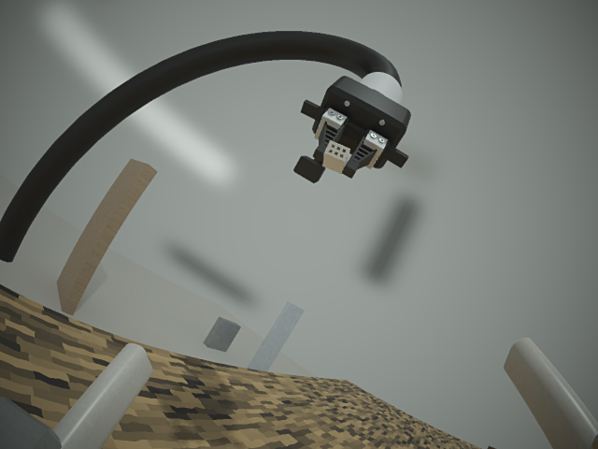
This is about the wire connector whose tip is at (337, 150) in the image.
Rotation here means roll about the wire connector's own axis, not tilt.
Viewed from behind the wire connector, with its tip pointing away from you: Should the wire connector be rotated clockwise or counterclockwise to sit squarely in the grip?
Counterclockwise
